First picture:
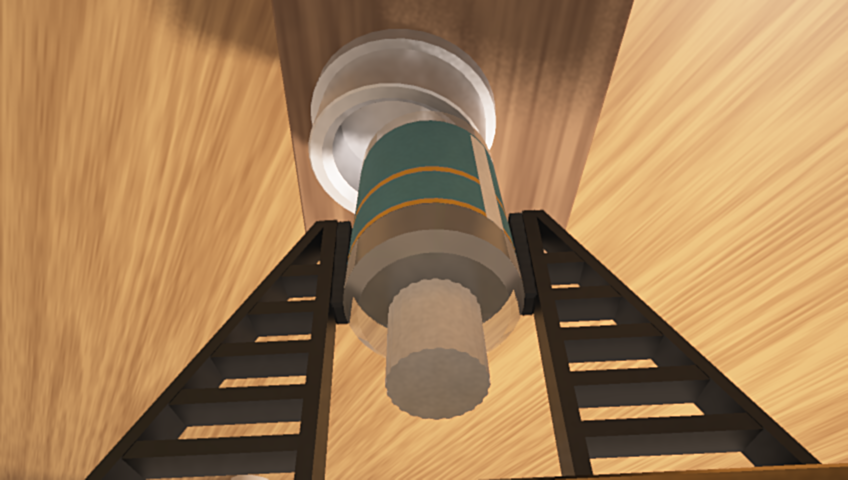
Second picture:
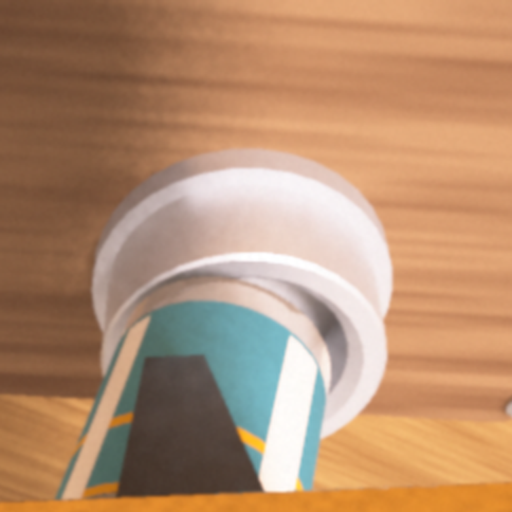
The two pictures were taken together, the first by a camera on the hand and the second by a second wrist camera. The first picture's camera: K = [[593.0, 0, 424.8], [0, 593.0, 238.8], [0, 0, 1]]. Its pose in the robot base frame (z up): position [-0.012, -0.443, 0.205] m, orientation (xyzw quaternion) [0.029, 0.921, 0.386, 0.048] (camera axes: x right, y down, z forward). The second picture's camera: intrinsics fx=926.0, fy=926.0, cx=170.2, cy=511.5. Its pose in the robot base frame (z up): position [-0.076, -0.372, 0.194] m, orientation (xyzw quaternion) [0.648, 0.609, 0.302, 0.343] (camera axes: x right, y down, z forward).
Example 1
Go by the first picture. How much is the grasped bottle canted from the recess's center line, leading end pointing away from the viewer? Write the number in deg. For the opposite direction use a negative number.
12
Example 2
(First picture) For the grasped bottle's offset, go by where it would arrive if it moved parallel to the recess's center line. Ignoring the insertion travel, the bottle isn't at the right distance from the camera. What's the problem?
It's too close to the camera.
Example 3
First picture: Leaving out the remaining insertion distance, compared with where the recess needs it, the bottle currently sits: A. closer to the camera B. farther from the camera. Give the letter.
A
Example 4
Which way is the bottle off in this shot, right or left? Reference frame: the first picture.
It's off to the right.
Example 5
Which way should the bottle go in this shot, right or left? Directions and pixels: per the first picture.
It should go left.
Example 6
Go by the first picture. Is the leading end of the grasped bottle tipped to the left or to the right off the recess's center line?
left
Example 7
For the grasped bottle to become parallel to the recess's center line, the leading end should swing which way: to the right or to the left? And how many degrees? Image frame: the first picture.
right, 4°
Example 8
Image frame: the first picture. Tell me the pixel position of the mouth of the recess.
[396, 163]
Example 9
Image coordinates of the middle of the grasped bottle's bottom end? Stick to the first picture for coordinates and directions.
[427, 167]
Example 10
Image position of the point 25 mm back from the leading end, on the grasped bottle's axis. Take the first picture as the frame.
[430, 243]
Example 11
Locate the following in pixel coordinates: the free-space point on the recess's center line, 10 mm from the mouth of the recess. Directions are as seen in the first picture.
[391, 197]
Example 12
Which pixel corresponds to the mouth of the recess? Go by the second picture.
[242, 370]
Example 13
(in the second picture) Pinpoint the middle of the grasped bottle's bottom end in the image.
[226, 356]
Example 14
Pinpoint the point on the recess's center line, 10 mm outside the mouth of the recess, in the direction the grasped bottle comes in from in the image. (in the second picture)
[244, 432]
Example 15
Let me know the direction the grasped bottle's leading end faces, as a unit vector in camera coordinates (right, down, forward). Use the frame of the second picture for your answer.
[0.22, -0.74, 0.64]
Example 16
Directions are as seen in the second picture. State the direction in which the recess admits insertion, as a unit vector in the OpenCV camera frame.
[0.03, -0.81, 0.58]
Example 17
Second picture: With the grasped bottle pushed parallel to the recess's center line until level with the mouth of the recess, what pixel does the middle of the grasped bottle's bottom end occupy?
[226, 332]
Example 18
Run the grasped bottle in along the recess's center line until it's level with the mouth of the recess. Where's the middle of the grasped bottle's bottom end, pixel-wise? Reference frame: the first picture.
[428, 154]
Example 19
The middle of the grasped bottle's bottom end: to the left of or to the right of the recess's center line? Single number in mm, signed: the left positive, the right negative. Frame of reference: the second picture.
1.8
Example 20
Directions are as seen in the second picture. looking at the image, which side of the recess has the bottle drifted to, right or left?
left
